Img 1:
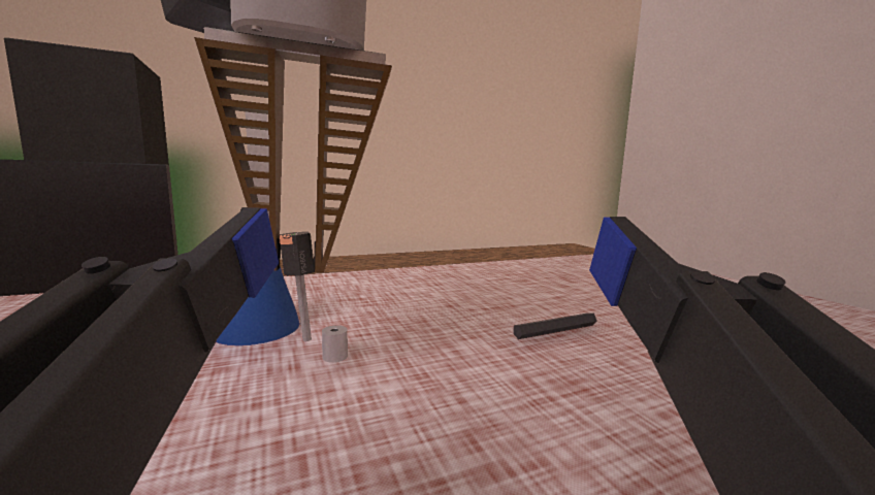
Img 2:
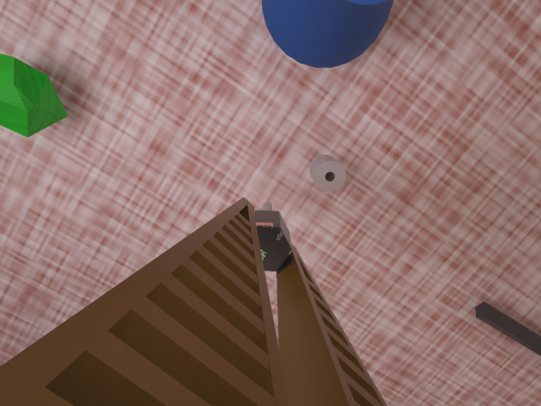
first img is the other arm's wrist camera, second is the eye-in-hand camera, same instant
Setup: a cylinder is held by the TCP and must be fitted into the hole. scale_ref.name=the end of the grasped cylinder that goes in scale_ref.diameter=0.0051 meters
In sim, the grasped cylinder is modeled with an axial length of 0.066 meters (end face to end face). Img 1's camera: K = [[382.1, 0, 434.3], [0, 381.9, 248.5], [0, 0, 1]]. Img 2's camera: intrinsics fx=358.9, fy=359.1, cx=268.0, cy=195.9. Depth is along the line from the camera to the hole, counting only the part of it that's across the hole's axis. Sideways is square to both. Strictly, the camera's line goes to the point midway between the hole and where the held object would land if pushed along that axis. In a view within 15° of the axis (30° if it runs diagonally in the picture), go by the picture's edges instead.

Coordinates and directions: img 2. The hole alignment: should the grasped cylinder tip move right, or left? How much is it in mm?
Right, 37 mm
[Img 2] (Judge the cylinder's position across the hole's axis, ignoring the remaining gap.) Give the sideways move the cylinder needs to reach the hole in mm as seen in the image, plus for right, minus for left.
+37 mm
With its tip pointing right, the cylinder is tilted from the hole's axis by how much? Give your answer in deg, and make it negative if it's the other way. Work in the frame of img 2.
0
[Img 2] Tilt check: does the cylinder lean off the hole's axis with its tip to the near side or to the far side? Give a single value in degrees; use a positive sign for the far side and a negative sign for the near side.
5
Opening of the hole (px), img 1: (334, 330)
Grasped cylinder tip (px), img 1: (307, 339)
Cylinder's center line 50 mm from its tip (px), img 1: (297, 260)
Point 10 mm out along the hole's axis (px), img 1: (334, 316)
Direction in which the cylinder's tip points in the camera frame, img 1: [0.06, 0.98, 0.17]
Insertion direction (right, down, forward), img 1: [-0.03, 0.98, 0.18]
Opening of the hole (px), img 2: (330, 176)
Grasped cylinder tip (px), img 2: (267, 206)
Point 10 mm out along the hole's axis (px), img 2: (333, 181)
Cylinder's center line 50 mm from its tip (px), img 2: (265, 235)
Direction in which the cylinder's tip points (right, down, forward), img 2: [0.01, -0.20, 0.98]
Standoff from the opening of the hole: 9 mm
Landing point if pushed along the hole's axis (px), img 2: (267, 201)
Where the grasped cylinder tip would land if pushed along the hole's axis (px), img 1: (307, 353)
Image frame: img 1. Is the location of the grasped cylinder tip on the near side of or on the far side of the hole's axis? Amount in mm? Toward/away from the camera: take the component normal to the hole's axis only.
Near side, 33 mm
